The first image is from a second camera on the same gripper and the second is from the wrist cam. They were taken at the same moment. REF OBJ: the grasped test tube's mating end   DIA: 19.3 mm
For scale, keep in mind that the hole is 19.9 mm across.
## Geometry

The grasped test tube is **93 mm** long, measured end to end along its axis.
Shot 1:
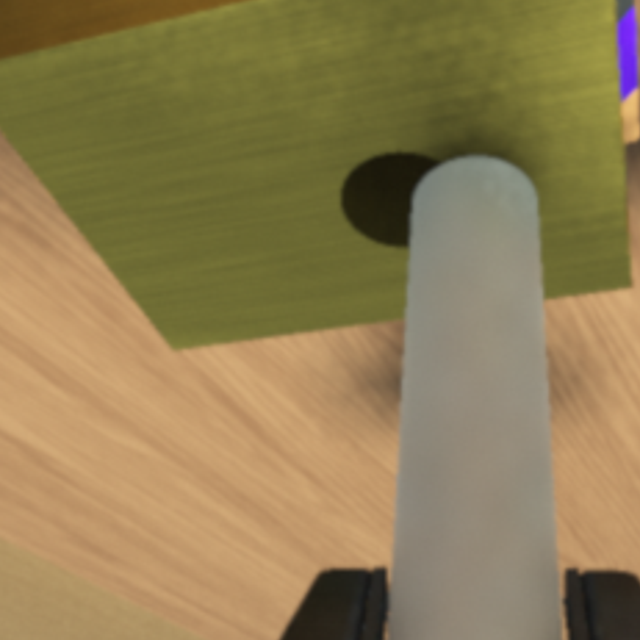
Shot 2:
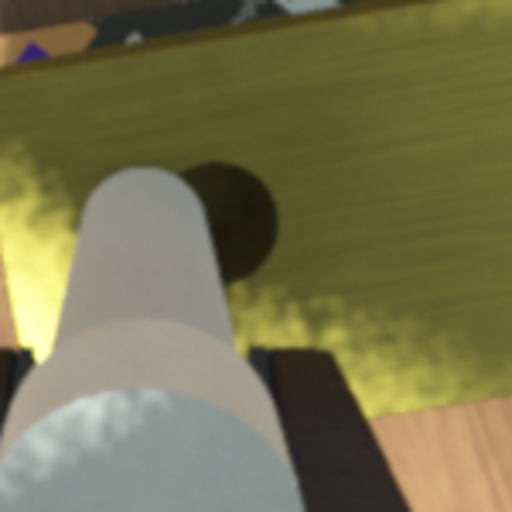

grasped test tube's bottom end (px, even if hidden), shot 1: (474, 203)
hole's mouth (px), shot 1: (403, 202)
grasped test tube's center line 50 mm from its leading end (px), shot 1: (474, 480)
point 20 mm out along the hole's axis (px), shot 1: (396, 299)
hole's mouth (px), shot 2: (215, 225)
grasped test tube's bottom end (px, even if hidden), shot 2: (143, 227)
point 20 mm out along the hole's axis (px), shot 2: (225, 256)
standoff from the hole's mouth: 0.9 mm
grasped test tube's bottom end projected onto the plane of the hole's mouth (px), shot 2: (143, 226)
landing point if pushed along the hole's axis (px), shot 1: (474, 199)
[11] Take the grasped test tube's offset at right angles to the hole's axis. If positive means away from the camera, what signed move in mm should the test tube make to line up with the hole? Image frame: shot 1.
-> +1.1 mm
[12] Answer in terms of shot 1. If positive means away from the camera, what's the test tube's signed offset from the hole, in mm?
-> -1.1 mm
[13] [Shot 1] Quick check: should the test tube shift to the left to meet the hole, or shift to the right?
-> It should shift to the left.
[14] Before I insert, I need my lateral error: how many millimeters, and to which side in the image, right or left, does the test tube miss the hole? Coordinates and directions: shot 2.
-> 11.2 mm, left
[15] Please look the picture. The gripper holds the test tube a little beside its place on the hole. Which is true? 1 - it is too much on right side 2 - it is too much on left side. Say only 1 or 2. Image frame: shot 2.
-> 2
